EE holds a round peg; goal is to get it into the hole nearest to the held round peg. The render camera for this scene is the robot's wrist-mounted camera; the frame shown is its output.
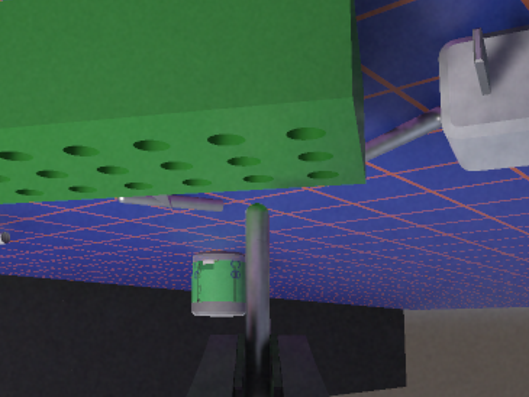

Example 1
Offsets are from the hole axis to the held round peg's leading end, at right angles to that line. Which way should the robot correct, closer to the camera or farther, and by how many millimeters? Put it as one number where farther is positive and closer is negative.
+2.6 mm
